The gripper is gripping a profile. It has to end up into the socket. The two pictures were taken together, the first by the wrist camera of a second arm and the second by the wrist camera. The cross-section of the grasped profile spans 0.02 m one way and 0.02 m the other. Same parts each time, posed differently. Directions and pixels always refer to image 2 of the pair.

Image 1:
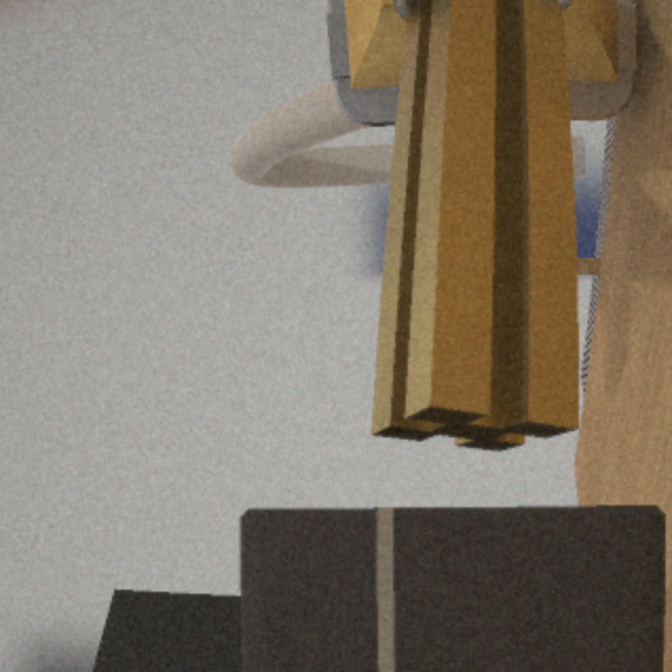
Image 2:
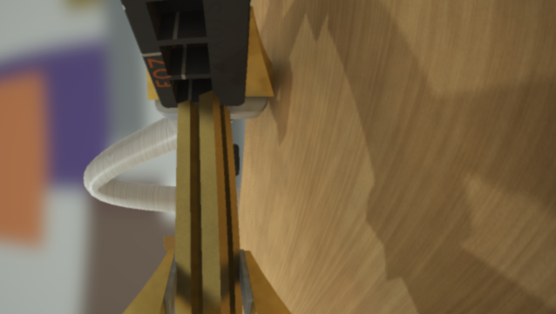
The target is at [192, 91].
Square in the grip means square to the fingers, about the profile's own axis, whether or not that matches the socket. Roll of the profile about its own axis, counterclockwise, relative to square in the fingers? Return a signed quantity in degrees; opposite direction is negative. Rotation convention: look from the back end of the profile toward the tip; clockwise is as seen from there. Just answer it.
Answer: 29
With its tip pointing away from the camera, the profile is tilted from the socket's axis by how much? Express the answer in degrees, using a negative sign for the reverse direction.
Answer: 5
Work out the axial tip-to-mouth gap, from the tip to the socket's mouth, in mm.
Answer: 10 mm

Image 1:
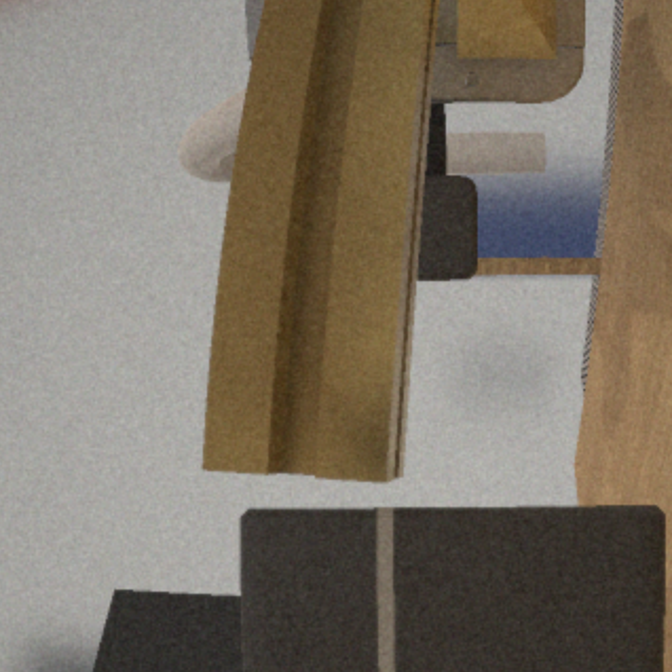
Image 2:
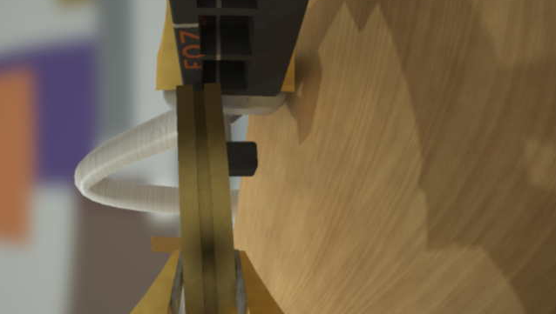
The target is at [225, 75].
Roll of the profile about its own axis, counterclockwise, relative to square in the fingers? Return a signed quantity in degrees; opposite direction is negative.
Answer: 0
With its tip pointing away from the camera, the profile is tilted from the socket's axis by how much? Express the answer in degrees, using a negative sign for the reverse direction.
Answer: -5
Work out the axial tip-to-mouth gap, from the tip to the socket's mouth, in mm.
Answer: 4 mm

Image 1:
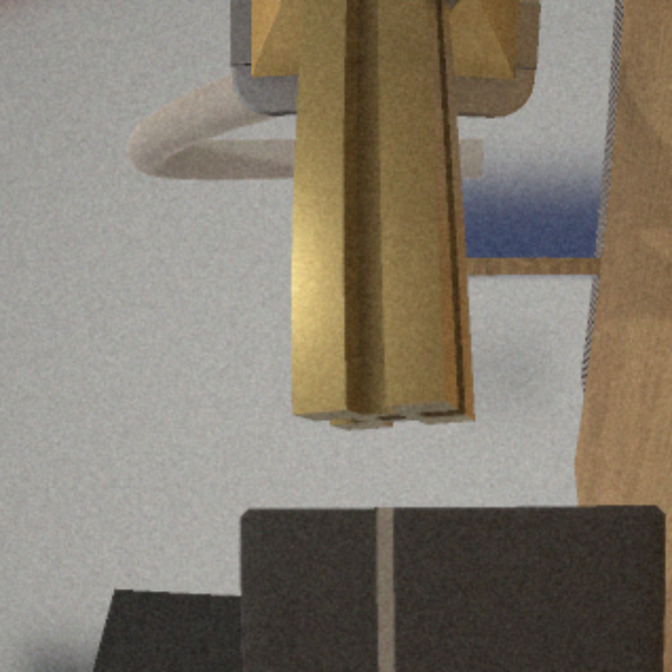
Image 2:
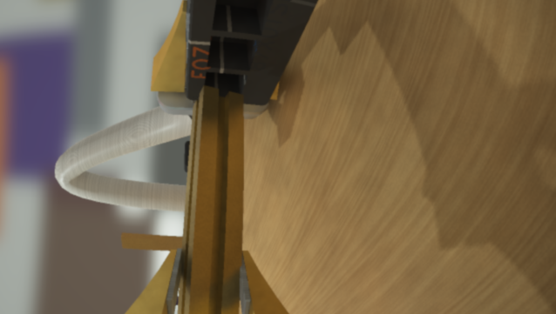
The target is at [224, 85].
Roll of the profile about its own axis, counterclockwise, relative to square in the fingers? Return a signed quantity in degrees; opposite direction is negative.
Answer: -18
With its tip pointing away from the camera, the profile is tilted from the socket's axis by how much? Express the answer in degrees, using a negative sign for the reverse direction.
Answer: 0
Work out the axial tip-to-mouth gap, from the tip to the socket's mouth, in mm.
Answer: 12 mm
